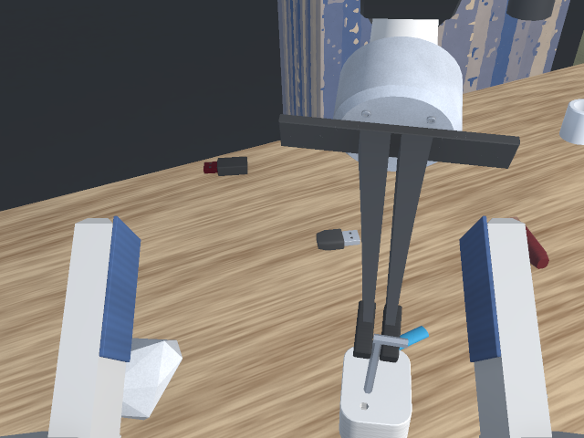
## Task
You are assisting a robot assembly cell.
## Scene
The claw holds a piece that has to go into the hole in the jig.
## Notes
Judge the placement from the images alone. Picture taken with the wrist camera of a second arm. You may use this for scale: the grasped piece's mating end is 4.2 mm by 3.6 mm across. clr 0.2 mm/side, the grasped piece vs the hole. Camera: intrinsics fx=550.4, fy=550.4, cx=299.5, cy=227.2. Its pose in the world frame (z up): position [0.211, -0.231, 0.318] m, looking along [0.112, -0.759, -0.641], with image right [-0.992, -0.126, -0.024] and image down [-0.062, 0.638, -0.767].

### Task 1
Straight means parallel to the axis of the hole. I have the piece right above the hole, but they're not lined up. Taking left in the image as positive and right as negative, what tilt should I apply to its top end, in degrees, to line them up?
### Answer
3.8°

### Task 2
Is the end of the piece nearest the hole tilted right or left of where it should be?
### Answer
left

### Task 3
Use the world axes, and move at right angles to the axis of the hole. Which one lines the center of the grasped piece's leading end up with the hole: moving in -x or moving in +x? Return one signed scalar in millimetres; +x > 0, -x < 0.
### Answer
1

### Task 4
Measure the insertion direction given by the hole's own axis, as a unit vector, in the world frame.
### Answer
[0.00, 0.00, -1.00]

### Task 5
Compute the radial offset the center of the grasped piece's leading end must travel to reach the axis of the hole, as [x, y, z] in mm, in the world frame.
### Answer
[0.9, -2.7, 0.0]

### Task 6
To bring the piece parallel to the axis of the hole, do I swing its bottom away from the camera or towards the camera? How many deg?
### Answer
3.7° away

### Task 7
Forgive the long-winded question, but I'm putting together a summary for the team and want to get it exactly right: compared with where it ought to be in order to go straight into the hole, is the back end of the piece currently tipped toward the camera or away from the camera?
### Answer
Away

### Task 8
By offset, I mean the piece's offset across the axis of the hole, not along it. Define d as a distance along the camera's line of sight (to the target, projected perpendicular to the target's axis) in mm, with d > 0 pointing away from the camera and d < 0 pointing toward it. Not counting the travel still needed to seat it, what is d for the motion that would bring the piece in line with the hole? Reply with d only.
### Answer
3

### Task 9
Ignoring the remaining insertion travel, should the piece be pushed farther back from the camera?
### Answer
Yes.

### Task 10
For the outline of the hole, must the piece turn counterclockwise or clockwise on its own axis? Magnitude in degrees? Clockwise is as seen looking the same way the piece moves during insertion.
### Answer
Unclear from this view: probably between 14.0° clockwise and 19.0° counterclockwise. A closer look or another angle would help.

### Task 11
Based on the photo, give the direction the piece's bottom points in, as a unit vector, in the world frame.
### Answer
[0.07, 0.06, -1.00]
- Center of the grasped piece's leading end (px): [367, 390]
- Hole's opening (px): [364, 406]
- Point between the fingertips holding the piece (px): [375, 357]
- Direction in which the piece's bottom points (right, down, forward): [-0.05, 0.80, 0.60]
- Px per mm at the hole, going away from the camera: 1.8
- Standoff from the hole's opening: 18 mm
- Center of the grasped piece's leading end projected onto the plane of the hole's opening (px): [365, 411]
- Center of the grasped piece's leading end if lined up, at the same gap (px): [366, 385]
